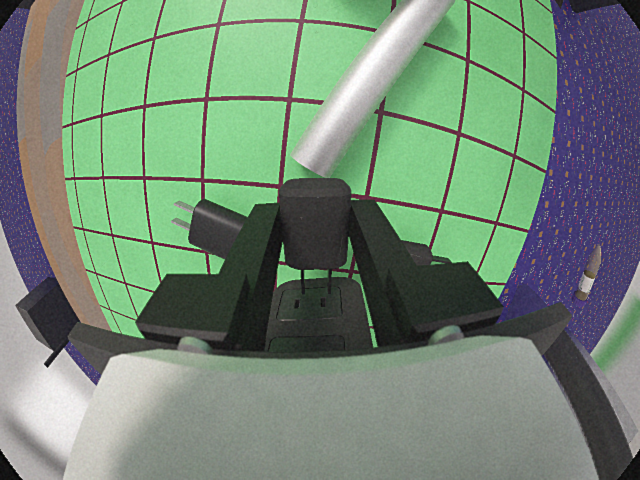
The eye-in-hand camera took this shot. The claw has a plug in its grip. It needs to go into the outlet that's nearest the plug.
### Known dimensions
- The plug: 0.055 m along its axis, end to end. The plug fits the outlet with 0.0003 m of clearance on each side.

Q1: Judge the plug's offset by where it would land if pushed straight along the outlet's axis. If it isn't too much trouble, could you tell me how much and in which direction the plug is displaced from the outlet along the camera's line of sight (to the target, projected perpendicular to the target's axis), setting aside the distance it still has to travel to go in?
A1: 6.2 mm away from the camera
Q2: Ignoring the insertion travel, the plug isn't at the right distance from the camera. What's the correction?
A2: Bring it closer to the camera.
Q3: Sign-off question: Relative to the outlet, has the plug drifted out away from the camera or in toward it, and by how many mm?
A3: Out away from the camera, 6.2 mm
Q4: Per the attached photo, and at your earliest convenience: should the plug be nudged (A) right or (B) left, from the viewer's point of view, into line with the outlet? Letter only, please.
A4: B
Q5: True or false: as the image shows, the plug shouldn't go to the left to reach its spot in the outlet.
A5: False
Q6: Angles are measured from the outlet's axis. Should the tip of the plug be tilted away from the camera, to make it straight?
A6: No
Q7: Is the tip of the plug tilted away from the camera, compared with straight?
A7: Yes
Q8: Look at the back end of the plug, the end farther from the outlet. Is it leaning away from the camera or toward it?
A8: Toward it
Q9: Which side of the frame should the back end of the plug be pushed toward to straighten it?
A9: Left
